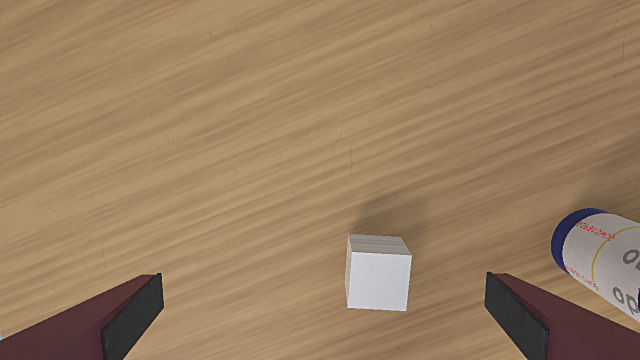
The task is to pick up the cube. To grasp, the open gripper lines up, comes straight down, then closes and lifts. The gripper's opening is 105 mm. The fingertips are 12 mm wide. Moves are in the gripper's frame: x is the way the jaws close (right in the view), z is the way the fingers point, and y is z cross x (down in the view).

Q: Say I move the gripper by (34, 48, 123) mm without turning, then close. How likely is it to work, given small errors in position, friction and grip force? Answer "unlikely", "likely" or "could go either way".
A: could go either way

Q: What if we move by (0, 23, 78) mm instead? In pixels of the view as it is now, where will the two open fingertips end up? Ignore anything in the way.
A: (223, 266) and (424, 265)

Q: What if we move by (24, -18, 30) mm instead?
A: (250, 213) and (520, 211)
